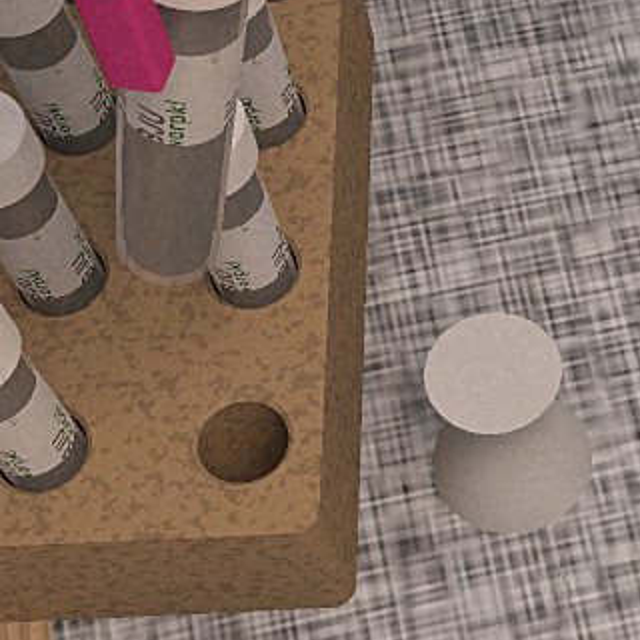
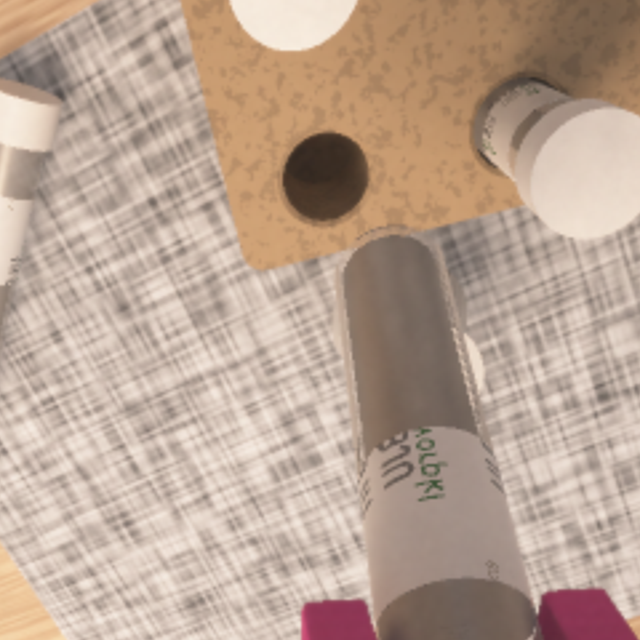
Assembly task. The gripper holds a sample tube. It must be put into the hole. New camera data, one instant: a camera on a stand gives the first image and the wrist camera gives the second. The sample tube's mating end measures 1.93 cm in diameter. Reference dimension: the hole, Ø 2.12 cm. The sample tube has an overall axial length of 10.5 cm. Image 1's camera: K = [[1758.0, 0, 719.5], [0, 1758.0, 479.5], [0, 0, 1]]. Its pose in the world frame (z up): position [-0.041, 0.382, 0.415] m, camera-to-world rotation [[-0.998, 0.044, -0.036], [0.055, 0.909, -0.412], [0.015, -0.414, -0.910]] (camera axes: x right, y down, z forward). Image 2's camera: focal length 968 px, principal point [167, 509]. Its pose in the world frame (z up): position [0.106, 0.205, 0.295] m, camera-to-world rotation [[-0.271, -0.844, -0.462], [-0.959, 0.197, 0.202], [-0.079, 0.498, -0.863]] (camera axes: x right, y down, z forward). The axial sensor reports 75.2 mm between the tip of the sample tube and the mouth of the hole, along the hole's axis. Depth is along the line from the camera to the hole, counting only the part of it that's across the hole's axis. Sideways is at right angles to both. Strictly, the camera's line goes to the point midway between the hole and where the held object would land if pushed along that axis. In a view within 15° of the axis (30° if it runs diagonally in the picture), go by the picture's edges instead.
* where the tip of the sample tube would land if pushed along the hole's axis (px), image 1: [255, 415]
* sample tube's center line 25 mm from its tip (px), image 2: [404, 357]
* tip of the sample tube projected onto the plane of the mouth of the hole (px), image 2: [352, 183]

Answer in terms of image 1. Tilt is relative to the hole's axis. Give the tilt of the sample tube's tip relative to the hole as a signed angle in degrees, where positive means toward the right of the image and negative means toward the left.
-13.6°
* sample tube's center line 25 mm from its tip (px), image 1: [172, 177]
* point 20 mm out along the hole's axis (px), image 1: [220, 400]
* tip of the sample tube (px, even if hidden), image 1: [167, 243]

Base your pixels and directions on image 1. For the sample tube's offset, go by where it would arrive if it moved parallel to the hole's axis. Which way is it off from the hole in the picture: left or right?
Right

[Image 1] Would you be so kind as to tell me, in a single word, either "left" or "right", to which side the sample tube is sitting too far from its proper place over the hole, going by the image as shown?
right
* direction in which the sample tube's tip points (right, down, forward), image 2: [0.05, -0.73, 0.68]

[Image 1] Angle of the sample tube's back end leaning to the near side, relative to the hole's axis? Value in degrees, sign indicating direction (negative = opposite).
10.7

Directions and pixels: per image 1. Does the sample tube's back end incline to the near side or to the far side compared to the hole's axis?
near side
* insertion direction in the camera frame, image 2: [0.08, -0.50, 0.86]
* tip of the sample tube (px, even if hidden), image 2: [388, 270]
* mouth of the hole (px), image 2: [326, 178]

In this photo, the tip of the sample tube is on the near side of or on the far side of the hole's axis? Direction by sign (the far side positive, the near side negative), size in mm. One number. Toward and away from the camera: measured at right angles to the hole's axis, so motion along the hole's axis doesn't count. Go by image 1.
4.0

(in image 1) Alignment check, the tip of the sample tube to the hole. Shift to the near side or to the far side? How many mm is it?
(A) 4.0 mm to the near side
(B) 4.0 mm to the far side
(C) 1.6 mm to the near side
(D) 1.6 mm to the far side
A
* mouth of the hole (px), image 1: [241, 439]
